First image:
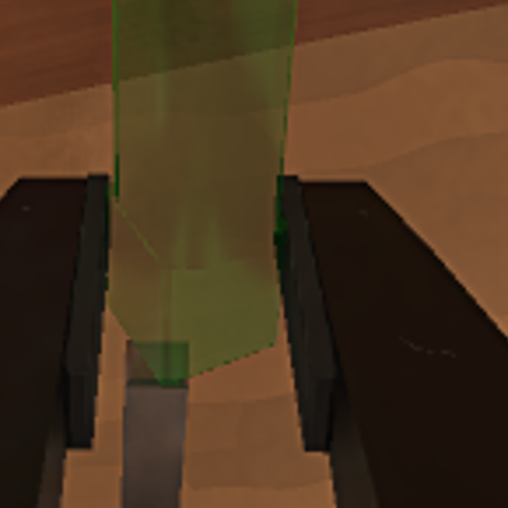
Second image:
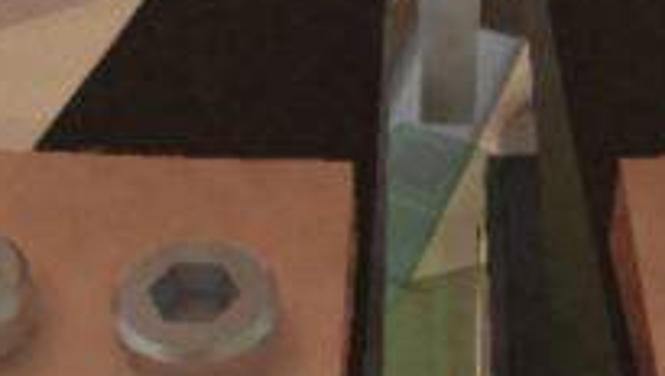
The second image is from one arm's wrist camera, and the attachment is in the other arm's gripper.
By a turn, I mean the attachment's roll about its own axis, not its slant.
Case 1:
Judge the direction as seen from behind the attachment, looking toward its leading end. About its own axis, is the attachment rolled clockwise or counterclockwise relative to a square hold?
Counterclockwise

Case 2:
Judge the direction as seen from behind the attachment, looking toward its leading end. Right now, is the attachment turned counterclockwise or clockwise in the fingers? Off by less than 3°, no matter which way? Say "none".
Counterclockwise

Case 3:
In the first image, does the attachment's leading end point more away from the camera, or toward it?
Away

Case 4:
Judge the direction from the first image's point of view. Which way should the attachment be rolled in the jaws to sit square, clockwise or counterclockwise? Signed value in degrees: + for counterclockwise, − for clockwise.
-28

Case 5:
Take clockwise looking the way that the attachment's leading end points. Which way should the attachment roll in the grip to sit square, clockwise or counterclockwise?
Clockwise
